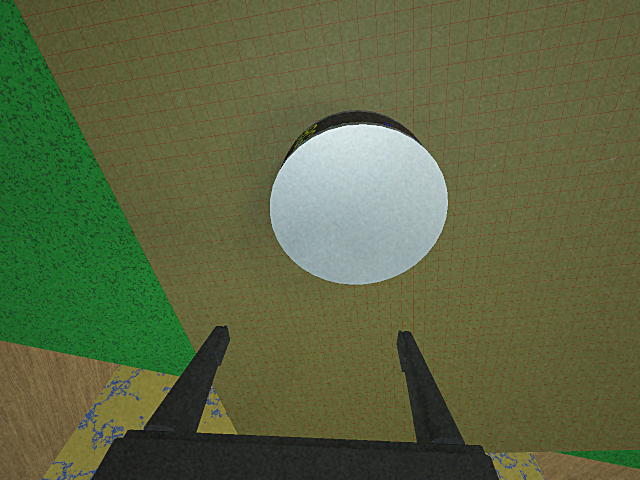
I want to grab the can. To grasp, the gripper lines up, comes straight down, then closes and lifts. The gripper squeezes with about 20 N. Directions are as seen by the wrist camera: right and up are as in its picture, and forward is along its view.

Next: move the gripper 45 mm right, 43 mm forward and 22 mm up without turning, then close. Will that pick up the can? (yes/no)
no

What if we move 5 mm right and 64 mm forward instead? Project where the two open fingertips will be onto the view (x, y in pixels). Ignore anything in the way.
(263, 304) and (380, 307)

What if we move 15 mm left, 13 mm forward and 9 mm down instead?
(205, 342) and (359, 347)

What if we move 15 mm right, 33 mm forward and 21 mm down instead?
(272, 352) and (410, 357)

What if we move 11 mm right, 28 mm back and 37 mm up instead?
(237, 255) and (447, 258)
